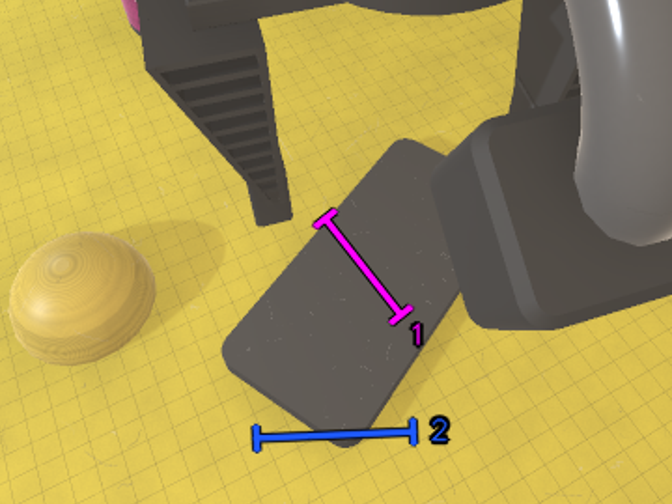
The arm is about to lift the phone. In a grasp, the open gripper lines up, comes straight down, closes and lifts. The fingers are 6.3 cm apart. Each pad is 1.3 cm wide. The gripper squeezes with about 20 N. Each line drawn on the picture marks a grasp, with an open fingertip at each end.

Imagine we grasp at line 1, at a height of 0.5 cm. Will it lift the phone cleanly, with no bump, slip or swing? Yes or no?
No
